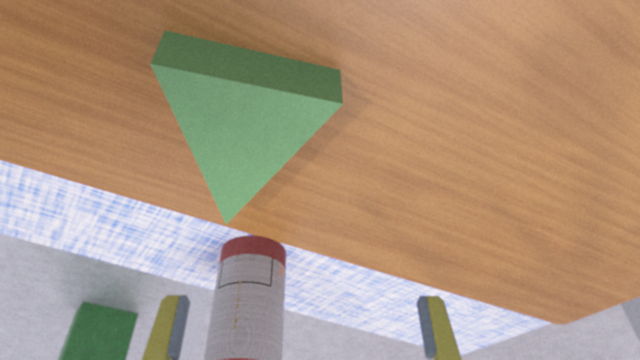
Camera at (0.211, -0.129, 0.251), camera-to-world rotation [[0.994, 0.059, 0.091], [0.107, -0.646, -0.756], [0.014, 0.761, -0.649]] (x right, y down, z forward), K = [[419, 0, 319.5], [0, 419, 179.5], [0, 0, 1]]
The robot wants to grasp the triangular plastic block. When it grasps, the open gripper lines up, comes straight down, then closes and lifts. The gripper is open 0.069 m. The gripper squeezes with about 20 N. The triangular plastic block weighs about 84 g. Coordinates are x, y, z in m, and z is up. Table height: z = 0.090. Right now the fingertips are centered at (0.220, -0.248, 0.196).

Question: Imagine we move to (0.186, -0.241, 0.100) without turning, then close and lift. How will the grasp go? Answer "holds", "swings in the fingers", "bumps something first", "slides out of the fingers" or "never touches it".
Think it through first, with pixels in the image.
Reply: Open fingertips: (147, 76) and (308, 79)
Their height above the table: 0.010 m
Way in: a finger hits the triangular plastic block at (309, 103).
Answer: bumps something first

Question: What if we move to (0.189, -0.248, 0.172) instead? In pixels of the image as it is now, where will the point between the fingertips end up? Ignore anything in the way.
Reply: (212, 226)

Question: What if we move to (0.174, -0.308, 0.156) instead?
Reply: (194, 268)

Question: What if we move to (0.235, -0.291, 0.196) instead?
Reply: (333, 347)

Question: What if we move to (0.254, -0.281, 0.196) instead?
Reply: (387, 339)

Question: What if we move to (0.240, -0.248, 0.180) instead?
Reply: (363, 253)

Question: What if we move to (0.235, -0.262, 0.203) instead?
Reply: (346, 336)
